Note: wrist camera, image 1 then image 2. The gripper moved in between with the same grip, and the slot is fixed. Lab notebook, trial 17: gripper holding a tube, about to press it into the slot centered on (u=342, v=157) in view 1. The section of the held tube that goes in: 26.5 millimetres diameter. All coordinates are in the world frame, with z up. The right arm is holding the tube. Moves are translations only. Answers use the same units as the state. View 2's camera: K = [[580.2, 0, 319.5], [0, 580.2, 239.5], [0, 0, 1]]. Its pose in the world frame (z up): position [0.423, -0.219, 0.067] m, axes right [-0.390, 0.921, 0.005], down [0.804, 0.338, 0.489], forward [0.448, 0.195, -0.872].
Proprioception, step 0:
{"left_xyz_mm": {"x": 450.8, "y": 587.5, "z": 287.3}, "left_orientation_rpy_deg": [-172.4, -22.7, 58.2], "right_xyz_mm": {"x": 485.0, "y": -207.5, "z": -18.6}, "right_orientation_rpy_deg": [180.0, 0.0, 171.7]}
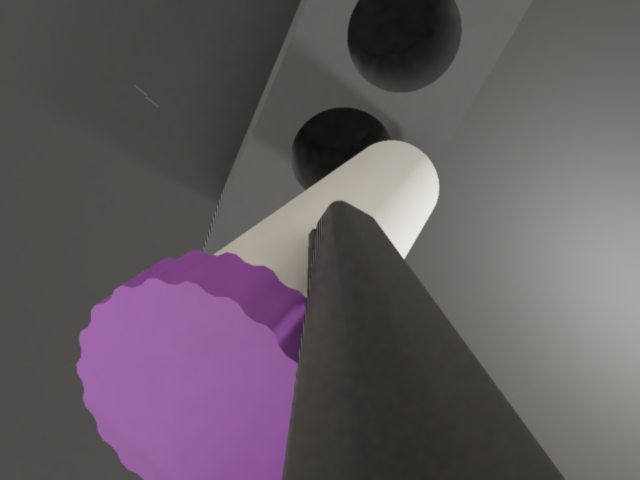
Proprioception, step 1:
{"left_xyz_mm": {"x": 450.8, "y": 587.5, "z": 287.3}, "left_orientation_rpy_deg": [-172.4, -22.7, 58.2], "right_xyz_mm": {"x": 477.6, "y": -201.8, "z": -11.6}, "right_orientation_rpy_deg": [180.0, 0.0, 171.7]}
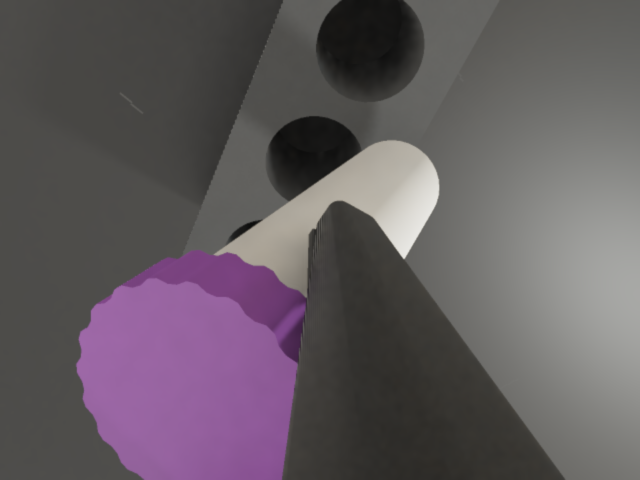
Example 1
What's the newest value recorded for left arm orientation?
[-172.4, -22.7, 58.2]

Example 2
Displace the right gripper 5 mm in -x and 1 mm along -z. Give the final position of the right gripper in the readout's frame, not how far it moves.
{"x": 472.6, "y": -201.8, "z": -12.6}
